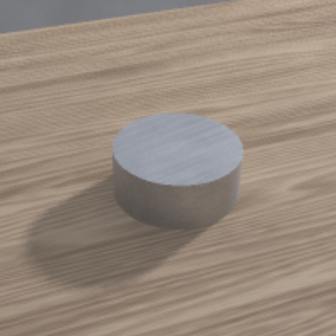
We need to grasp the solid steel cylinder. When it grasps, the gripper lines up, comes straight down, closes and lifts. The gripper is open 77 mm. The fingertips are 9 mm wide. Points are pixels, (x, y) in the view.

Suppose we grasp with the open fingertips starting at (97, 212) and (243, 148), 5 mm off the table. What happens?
It's held firmly, and lifts cleanly.
